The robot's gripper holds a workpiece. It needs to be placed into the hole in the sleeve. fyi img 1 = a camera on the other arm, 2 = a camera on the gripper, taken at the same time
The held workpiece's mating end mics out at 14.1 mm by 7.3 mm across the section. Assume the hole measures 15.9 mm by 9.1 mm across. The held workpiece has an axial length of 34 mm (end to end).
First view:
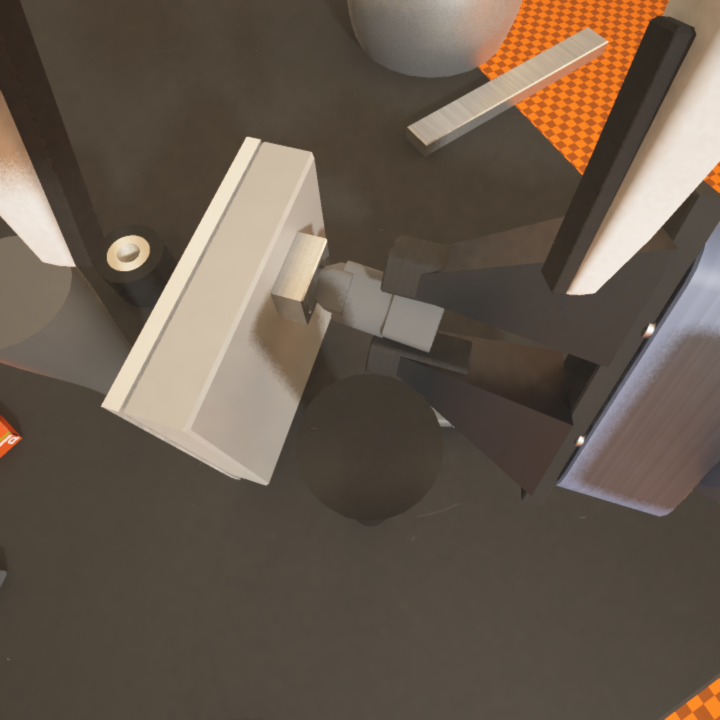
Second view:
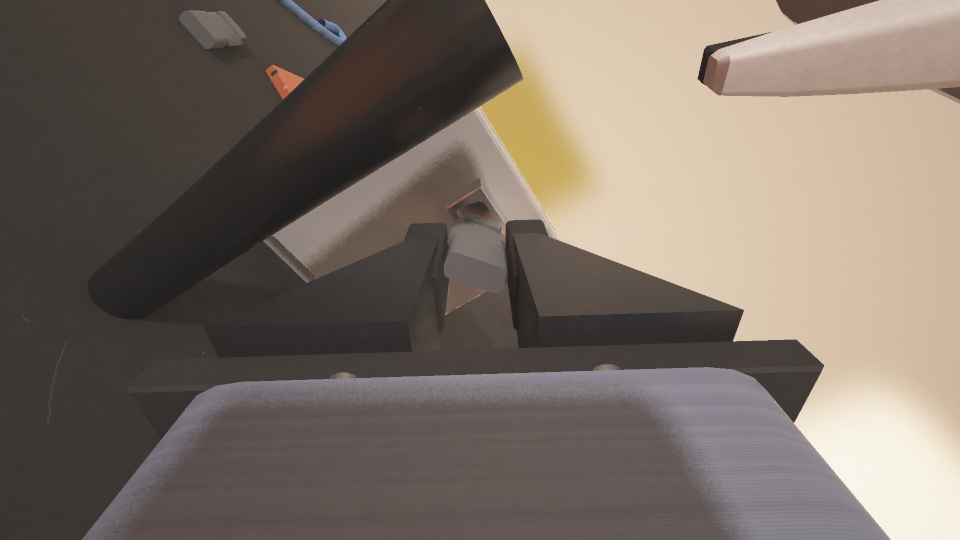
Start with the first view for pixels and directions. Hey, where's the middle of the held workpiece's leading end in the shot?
[319, 283]

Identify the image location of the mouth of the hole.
[317, 282]

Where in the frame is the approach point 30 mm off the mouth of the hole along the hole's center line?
[425, 310]

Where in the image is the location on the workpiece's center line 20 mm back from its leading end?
[388, 307]

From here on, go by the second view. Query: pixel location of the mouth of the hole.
[480, 223]

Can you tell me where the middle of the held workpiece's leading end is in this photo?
[480, 224]

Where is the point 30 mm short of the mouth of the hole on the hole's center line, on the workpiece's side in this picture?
[482, 271]

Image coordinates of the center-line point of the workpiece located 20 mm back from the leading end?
[477, 249]

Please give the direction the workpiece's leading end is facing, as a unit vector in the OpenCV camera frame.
[0.03, -0.43, 0.90]

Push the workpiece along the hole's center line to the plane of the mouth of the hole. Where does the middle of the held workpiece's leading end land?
[480, 223]

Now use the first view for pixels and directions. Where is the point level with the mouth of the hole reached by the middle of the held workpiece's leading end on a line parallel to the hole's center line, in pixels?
[317, 283]

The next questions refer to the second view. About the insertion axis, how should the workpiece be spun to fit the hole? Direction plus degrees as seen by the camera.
CW 37°

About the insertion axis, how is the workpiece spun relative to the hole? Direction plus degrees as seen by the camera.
CCW 37°

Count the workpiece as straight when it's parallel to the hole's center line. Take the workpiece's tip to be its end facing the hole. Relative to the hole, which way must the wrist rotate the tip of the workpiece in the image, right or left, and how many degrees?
Left, 3 degrees

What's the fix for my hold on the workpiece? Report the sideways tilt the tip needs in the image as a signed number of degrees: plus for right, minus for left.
-3°

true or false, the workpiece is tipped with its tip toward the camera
false

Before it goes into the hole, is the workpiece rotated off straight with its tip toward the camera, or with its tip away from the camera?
It's rotated with its tip away from the camera.

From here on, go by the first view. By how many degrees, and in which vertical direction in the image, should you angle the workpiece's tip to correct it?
4° down

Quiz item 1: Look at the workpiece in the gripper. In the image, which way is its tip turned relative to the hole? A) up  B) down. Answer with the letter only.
A
